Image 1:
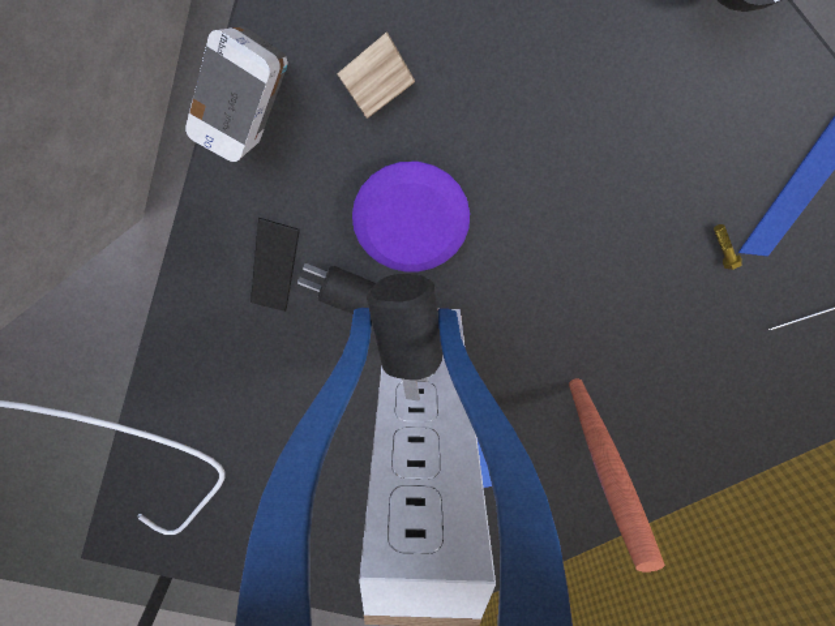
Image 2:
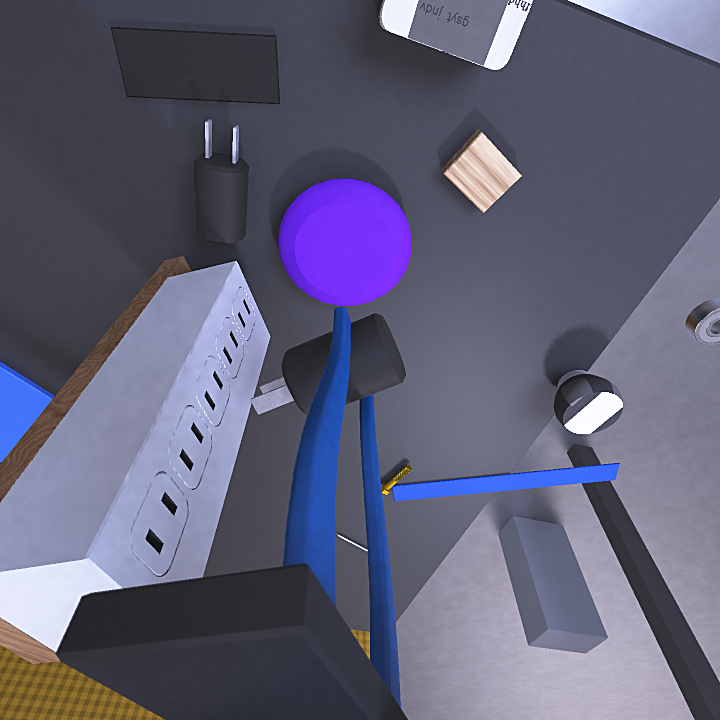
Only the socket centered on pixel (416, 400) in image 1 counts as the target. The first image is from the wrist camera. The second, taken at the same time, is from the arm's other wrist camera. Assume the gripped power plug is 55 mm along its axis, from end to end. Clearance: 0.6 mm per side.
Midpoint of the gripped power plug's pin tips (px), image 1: [417, 389]
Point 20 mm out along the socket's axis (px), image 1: [417, 373]
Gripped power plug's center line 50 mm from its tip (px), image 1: [401, 298]
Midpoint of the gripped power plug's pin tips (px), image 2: [258, 400]
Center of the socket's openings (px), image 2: [214, 390]
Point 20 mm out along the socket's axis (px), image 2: [260, 380]
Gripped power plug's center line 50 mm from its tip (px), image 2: [380, 350]
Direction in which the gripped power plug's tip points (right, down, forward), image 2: [-0.91, 0.37, 0.17]
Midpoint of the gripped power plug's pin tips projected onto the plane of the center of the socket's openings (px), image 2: [205, 410]
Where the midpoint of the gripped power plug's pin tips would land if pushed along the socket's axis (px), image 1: [416, 419]
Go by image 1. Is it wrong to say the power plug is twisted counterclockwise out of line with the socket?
Yes
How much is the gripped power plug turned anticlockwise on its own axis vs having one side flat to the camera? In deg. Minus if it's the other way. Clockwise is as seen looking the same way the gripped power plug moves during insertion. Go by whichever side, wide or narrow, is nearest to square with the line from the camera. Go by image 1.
-26
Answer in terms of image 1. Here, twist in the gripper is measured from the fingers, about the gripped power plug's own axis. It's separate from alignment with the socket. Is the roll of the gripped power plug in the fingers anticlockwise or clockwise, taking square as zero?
Clockwise
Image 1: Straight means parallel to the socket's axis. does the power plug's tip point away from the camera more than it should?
no
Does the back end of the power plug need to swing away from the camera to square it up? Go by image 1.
No
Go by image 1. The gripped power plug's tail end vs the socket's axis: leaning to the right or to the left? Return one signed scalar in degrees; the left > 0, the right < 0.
+10
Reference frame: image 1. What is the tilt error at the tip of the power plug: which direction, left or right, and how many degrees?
Right, 10°
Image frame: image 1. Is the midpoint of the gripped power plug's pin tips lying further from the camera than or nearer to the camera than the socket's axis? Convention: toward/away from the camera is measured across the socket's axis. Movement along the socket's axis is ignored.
Nearer
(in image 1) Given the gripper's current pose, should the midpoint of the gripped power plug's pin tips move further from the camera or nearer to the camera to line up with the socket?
Further
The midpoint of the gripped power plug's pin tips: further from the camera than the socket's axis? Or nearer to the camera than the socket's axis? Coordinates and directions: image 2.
Nearer
